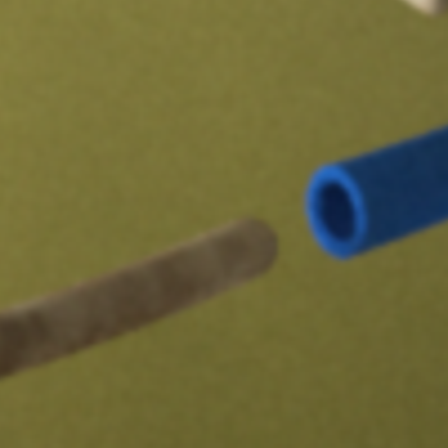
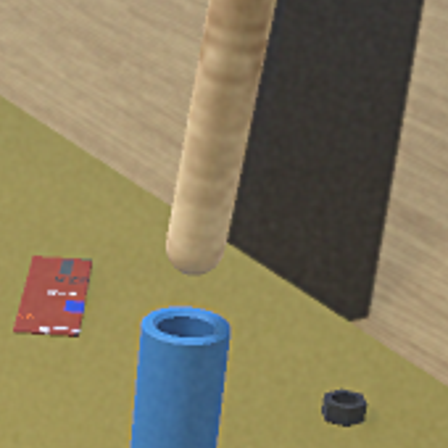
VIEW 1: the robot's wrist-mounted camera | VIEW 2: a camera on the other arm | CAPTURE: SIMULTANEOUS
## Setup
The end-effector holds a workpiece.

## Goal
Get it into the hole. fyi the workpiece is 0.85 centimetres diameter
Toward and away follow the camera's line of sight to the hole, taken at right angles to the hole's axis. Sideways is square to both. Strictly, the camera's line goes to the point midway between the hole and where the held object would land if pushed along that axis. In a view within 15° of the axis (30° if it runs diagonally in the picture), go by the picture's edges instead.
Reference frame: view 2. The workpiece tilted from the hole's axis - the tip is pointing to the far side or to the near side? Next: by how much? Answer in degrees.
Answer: far side, 9°
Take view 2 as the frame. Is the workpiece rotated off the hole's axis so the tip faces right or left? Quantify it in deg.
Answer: left, 4°
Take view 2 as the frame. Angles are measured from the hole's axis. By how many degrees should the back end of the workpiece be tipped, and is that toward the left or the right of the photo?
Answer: 4°, toward the left.
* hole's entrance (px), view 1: [333, 213]
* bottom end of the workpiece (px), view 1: [273, 237]
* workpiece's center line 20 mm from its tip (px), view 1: [136, 295]
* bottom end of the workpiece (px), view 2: [190, 270]
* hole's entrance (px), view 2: [186, 323]
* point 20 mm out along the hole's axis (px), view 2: [200, 192]
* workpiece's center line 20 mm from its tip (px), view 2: [215, 142]
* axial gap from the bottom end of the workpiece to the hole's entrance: 9 mm
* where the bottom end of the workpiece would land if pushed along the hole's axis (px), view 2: [184, 328]
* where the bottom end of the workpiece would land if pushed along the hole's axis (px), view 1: [328, 219]
